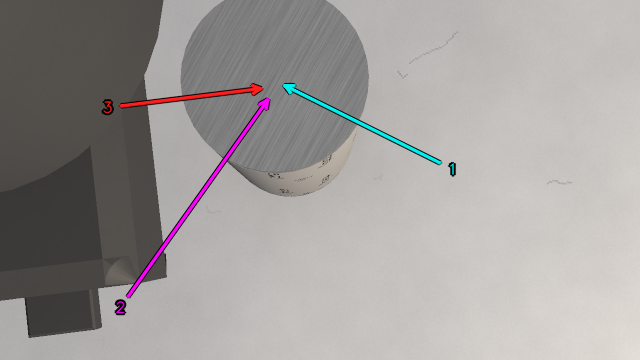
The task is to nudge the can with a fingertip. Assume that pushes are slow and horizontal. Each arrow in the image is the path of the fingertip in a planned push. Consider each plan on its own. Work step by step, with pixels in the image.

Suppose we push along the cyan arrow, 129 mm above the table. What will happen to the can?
Center of mass: (284, 112)
Path: (439, 162) to (285, 85)
The push is 129 mm up, and the edge of the base is 26 mm past the center of mass.
Tipping takes table friction over about 0.2, and most tables have more.
Answer: It starts to tip over.

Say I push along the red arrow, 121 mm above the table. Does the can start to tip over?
Center of mass: (284, 112)
Path: (121, 105) to (260, 88)
The push is 121 mm up, and the edge of the base is 26 mm past the center of mass.
Tipping takes table friction over about 0.2, and most tables have more.
Answer: Yes
